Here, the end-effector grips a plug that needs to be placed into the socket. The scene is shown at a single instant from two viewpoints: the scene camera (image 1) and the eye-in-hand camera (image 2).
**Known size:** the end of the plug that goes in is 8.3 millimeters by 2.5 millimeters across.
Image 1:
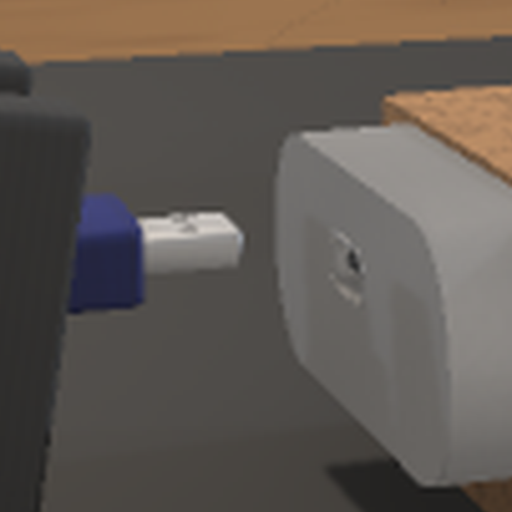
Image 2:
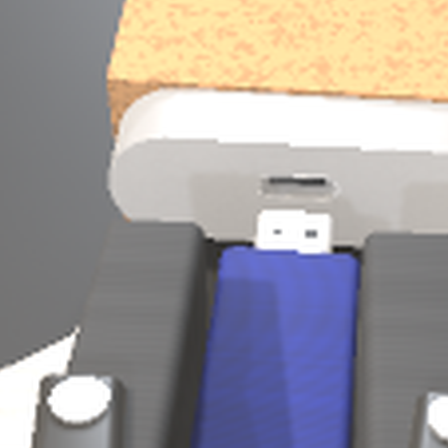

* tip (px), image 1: [232, 238]
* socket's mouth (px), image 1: [346, 268]
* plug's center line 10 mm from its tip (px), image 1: [85, 252]
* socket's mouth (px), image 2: [297, 187]
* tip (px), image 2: [296, 218]
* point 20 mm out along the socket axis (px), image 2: [289, 318]
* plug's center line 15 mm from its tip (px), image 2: [284, 323]
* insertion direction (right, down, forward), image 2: [0.05, -0.77, 0.63]
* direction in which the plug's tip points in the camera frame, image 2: [0.08, -0.78, 0.62]
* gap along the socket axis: 0.80 cm
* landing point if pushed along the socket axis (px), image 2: [299, 169]
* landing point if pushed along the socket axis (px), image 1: [345, 226]
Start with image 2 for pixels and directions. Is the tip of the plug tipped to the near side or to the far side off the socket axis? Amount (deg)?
1 deg to the near side
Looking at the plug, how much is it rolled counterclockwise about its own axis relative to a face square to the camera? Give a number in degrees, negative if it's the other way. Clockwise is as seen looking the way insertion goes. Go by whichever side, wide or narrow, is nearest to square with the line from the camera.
3
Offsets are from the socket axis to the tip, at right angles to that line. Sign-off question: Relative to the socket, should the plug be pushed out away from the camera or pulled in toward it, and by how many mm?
Out away from the camera, 2.8 mm
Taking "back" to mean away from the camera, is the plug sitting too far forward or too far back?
too far forward
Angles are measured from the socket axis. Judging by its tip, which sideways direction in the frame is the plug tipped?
Right
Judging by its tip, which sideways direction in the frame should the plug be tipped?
Left
